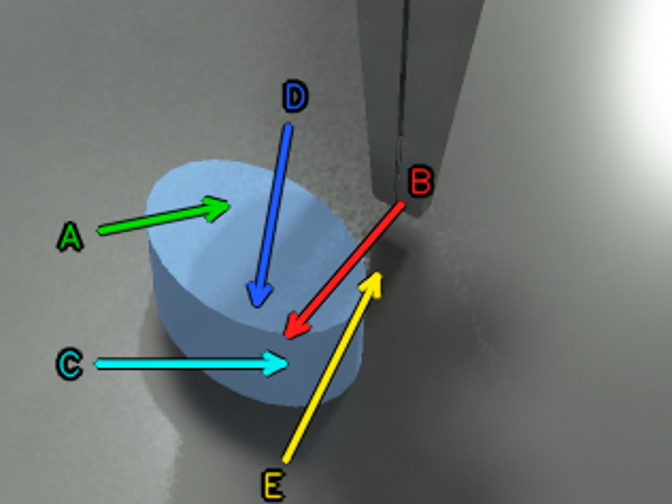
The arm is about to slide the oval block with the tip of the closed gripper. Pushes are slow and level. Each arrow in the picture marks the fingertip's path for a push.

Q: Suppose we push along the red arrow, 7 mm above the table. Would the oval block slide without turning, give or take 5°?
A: No
